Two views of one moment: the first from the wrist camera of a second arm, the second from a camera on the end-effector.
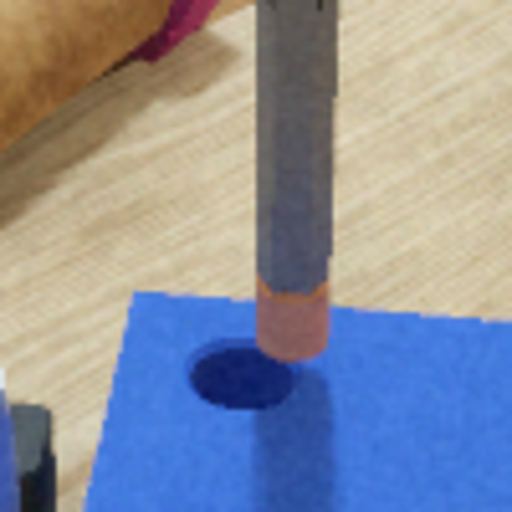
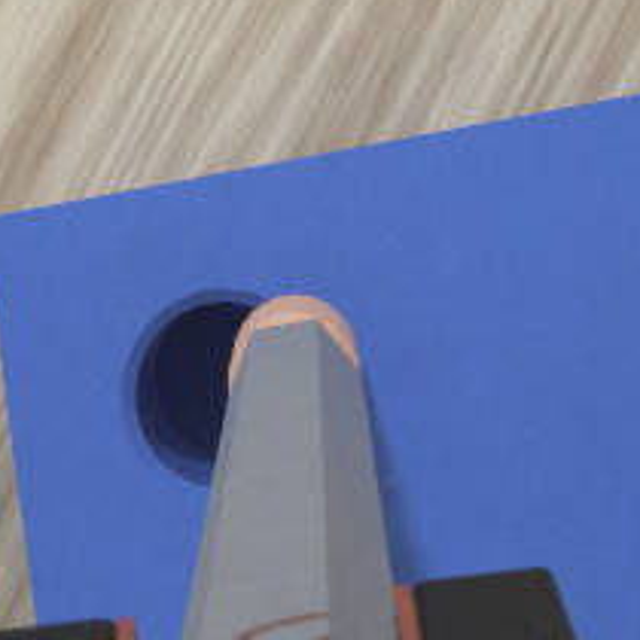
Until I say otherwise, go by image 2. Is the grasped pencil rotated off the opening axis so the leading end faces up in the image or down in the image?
Up
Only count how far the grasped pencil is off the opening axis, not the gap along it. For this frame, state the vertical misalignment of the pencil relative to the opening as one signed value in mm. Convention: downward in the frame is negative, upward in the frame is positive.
+3 mm
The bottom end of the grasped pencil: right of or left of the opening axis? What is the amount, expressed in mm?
Right, 6 mm
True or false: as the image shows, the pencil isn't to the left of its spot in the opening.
True
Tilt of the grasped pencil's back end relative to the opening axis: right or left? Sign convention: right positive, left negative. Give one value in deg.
-0.3
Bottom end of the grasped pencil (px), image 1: (291, 342)
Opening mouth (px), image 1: (242, 372)
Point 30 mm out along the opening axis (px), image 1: (249, 204)
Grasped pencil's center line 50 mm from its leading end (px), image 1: (297, 63)
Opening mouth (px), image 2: (222, 395)
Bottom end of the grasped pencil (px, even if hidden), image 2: (295, 358)
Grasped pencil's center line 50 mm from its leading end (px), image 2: (292, 477)
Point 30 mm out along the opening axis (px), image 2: (210, 423)
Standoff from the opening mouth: 5 mm
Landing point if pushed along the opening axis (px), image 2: (295, 355)
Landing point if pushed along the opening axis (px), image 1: (290, 368)
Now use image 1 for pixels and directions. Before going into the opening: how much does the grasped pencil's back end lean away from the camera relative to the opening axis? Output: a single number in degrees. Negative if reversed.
-5.1
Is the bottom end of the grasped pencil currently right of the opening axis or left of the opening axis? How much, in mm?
Right, 7 mm
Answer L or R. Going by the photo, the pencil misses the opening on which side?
R
